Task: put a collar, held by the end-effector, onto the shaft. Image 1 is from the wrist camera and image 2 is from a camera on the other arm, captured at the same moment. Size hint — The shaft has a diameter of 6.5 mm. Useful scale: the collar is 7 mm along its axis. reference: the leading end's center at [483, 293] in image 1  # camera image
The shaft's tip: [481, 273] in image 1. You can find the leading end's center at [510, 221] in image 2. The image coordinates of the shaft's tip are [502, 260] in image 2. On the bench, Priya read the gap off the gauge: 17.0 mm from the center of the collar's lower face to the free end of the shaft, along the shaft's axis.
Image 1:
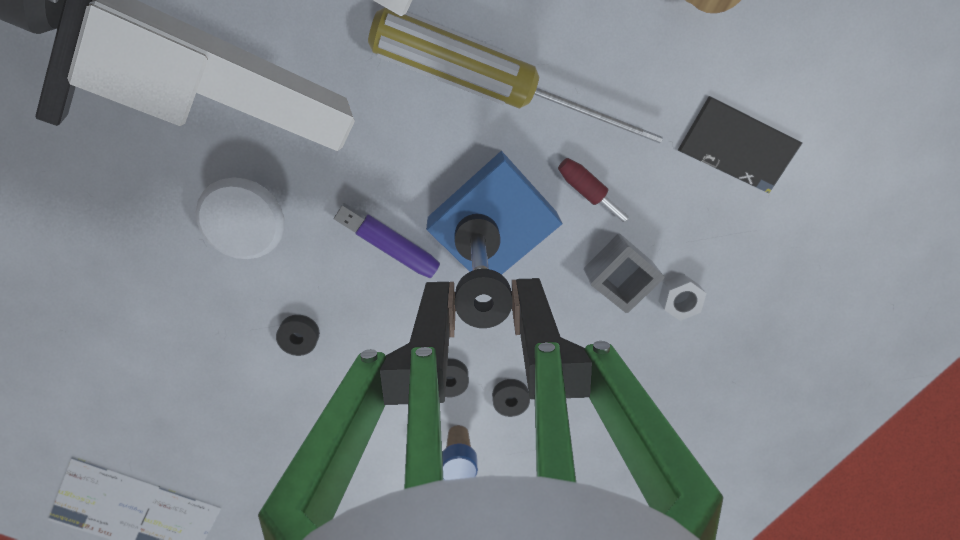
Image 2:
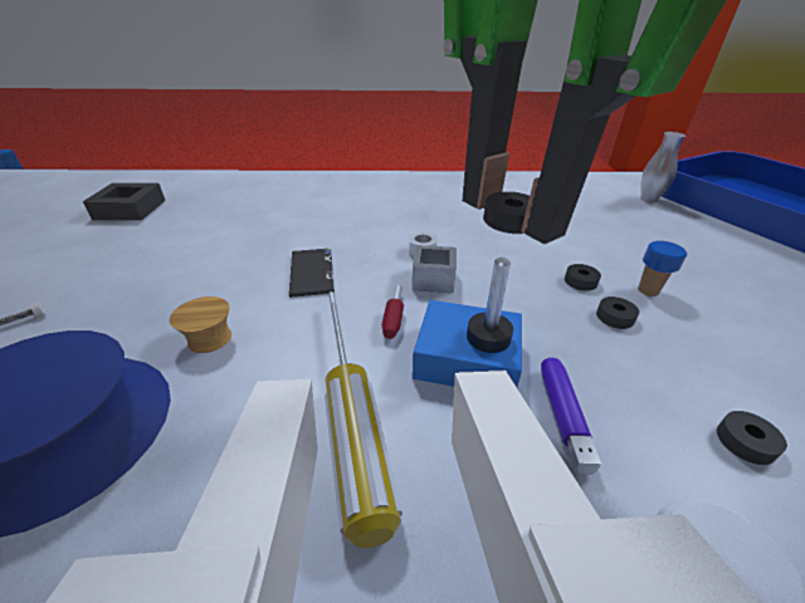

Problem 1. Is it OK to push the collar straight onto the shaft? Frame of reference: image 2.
Yes. It's lined up and straight, so push it straight on.
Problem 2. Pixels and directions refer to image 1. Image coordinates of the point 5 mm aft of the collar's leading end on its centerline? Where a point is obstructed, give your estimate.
[483, 300]
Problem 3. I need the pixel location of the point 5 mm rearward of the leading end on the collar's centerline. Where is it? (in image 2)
[512, 208]
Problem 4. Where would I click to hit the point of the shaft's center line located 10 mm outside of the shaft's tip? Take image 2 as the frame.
[507, 237]
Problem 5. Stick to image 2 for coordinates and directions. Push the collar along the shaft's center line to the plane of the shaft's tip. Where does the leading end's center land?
[502, 260]
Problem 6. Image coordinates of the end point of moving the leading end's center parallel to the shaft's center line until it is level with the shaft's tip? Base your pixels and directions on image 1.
[481, 273]
